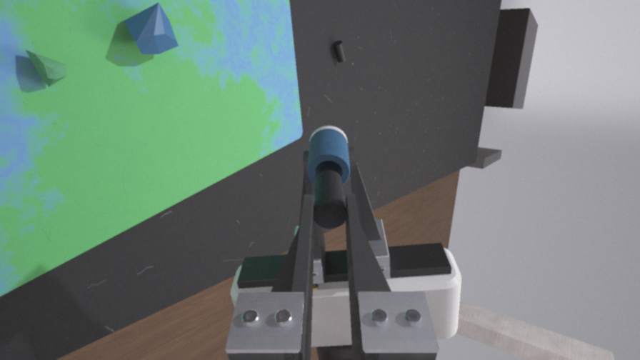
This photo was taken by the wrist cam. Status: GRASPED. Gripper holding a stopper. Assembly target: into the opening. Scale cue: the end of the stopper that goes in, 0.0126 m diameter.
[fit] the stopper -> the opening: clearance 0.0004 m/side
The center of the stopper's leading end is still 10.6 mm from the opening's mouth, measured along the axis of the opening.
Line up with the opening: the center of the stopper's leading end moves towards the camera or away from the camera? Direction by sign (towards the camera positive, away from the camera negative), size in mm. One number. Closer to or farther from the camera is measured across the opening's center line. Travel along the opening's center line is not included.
-2
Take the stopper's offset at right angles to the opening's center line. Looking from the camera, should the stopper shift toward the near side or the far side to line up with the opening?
Far side
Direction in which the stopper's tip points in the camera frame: [0.00, -0.56, 0.83]
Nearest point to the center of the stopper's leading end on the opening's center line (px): (328, 185)
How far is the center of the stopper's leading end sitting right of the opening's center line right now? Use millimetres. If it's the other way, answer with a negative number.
0
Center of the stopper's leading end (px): (328, 180)
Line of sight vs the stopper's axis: 34 degrees
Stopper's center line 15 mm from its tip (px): (329, 200)
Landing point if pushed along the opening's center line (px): (328, 168)
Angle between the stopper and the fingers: 1 degree
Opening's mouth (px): (328, 172)
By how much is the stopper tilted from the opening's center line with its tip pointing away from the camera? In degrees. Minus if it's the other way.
0
